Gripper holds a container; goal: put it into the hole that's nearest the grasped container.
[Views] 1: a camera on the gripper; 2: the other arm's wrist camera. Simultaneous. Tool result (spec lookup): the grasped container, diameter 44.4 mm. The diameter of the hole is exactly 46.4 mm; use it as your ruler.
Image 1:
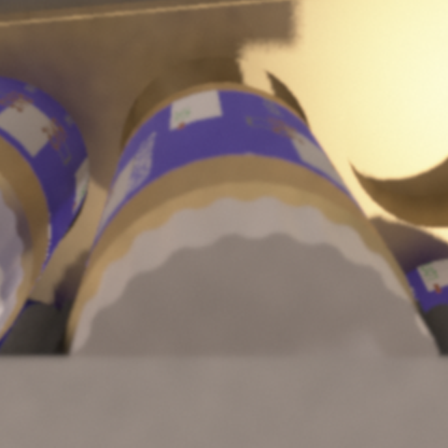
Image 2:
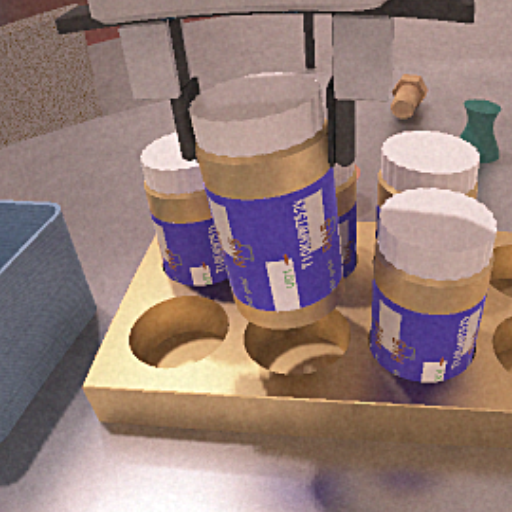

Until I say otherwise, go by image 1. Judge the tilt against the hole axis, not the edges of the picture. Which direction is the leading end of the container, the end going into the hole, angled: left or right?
left
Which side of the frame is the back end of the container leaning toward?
Right
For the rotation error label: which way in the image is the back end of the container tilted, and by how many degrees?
Right, 4°
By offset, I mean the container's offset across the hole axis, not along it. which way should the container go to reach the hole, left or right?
left
